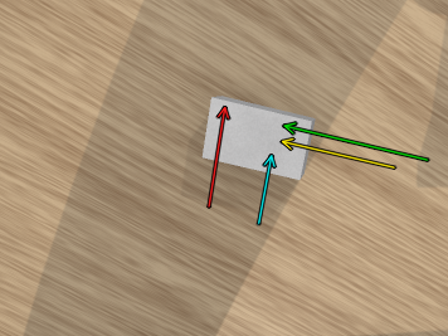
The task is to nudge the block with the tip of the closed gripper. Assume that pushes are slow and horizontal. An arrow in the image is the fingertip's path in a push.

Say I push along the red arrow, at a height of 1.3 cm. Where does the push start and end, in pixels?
From (208, 206) to (224, 107)

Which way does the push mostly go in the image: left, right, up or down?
up

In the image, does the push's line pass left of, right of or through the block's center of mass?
Left of it

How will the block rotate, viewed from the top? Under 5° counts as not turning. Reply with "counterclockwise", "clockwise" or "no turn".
clockwise
